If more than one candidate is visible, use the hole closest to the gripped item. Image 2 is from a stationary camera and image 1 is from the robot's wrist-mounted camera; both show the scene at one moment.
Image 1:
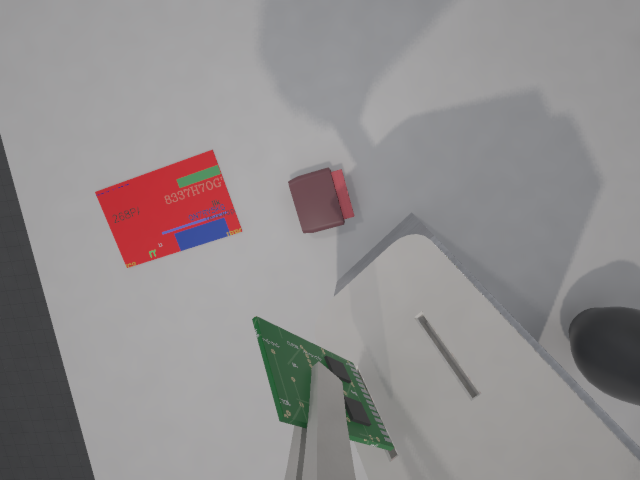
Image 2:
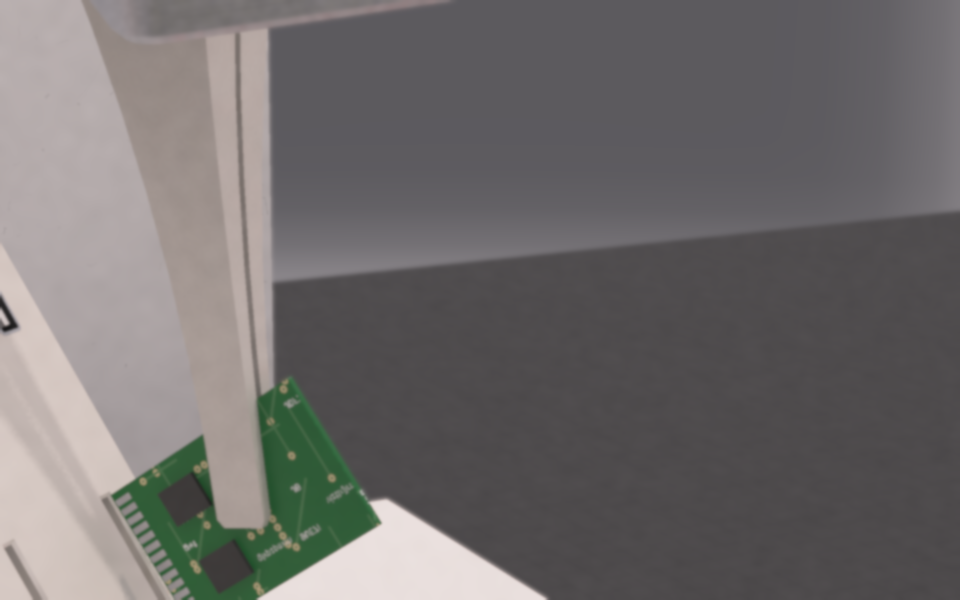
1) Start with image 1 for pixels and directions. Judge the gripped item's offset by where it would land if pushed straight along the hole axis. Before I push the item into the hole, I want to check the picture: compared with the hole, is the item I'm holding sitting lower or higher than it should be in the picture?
higher
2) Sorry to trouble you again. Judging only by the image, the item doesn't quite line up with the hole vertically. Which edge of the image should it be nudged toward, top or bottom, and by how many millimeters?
Bottom, 2 mm
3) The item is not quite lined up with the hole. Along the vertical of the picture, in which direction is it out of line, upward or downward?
Upward
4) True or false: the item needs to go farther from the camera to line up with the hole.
True
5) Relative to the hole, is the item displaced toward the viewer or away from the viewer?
Toward the viewer
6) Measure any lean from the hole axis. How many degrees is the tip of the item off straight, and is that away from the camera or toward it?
1.9°, away from the camera
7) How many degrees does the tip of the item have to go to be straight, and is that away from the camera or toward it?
1.9°, toward the camera
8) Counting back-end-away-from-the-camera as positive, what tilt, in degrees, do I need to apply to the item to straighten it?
1.9 degrees
